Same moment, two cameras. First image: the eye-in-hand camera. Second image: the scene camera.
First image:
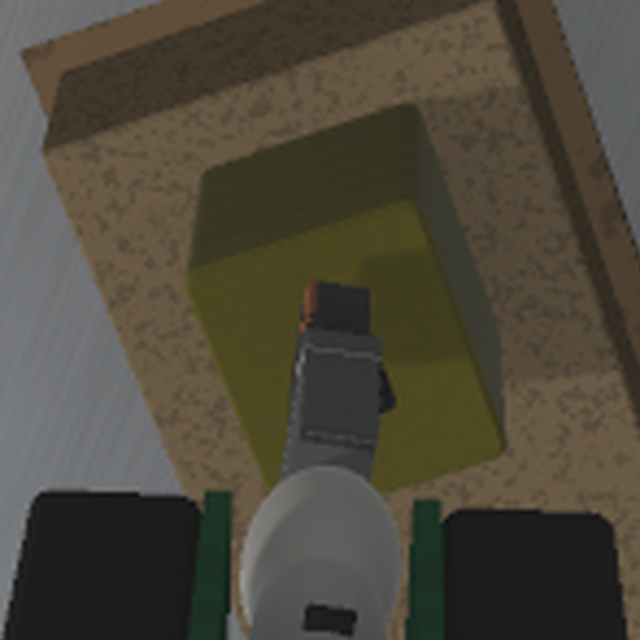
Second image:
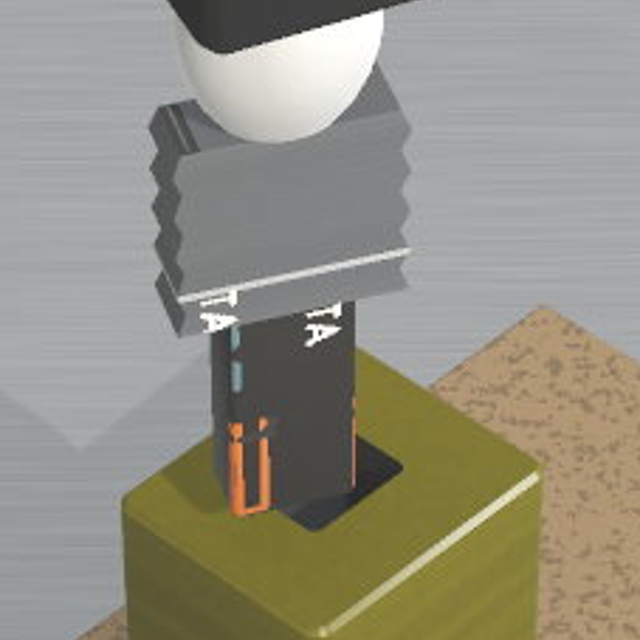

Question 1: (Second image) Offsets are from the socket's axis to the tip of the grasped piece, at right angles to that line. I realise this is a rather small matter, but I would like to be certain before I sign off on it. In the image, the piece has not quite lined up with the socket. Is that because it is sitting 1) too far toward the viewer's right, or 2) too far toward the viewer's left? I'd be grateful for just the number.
2
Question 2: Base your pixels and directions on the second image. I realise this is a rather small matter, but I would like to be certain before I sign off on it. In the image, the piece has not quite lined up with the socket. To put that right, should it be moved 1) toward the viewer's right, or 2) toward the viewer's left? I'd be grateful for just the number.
1
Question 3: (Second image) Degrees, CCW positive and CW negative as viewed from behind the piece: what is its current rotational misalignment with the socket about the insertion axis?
-29°
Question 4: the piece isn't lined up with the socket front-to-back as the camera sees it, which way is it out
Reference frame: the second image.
forward, toward the camera
